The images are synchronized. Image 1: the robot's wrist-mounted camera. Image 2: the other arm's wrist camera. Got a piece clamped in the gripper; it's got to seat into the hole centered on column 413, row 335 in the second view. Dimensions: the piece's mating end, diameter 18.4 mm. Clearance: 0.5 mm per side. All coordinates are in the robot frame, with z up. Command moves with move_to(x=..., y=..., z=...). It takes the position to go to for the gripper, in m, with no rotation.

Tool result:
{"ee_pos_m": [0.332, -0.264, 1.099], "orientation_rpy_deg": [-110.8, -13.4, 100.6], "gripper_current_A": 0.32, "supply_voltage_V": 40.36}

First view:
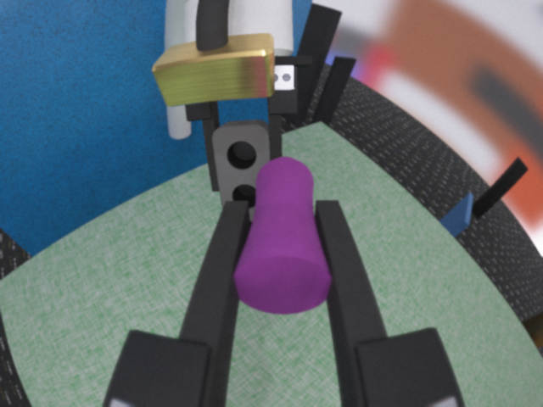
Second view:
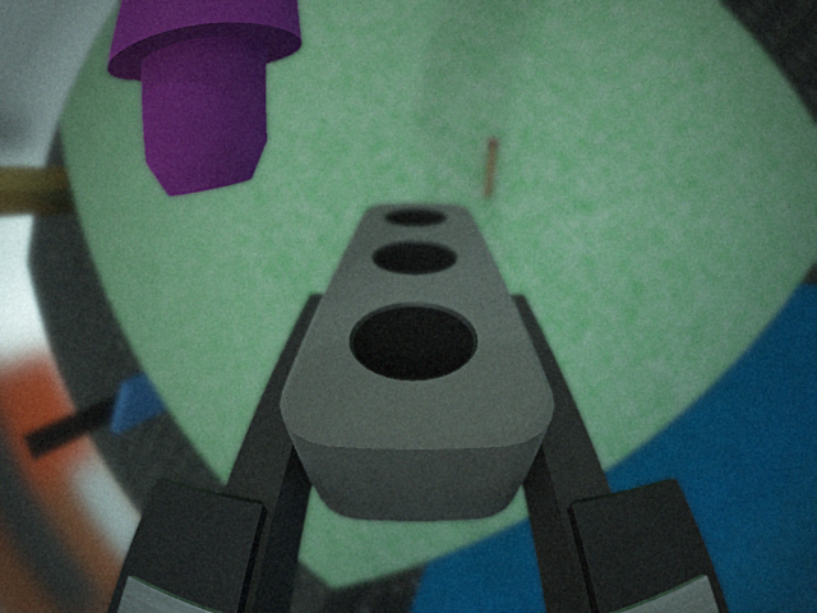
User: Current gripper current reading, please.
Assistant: 0.32 A
